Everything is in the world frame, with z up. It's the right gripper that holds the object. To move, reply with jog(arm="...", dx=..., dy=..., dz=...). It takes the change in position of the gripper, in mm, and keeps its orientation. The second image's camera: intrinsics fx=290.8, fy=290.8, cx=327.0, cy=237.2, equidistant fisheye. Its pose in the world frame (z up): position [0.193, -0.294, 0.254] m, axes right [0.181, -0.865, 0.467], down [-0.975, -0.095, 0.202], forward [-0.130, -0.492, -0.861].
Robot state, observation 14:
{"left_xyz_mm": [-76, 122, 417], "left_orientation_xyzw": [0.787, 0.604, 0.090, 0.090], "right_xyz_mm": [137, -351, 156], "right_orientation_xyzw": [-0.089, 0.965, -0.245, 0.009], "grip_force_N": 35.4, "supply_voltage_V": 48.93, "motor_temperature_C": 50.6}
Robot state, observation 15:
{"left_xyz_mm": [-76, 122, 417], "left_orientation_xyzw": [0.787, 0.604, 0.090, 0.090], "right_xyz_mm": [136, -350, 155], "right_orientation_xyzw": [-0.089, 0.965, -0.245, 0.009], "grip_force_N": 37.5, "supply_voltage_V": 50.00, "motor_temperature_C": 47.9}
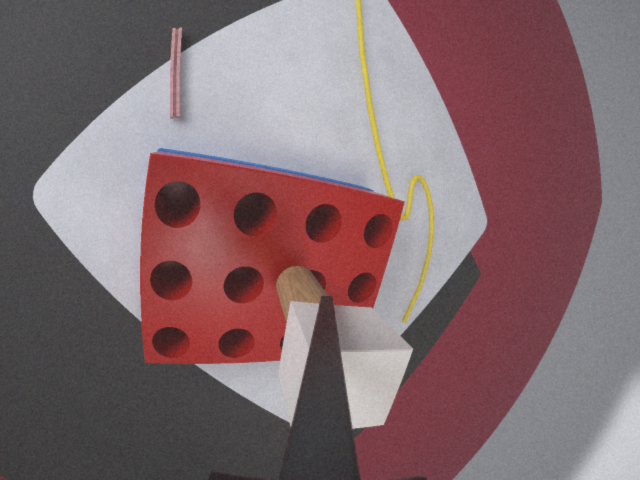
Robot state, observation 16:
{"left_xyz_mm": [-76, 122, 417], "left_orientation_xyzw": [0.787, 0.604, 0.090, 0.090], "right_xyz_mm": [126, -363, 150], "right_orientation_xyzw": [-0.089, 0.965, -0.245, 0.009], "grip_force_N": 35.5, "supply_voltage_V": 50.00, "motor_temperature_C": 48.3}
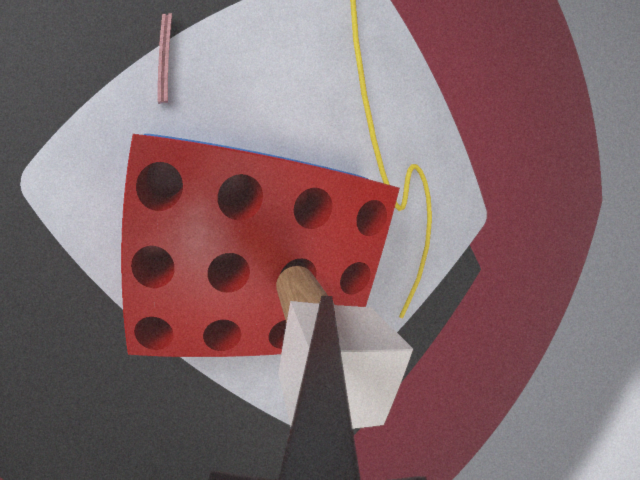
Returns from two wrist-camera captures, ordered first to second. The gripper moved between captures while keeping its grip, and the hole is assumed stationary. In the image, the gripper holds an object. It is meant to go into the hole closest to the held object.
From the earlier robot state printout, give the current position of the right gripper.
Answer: [126, -363, 150]
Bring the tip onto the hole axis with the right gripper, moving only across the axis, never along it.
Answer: jog(arm="right", dx=4, dy=-4, dz=0)
